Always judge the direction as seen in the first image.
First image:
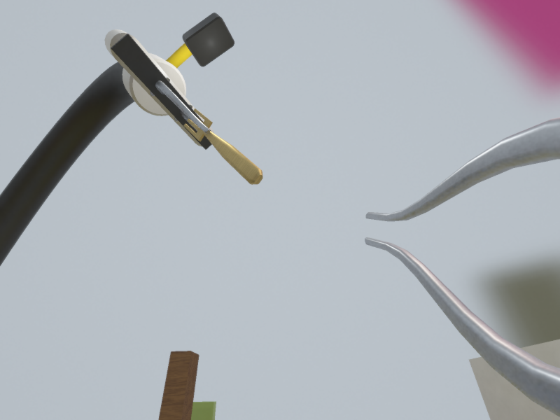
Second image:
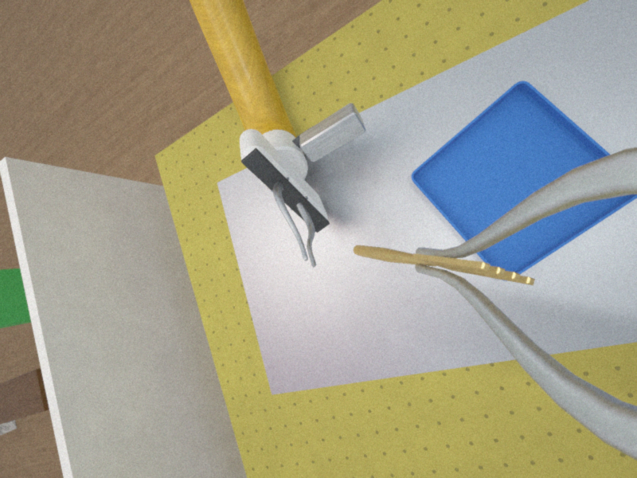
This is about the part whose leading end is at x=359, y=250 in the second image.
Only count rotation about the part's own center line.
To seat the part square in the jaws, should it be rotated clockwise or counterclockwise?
clockwise
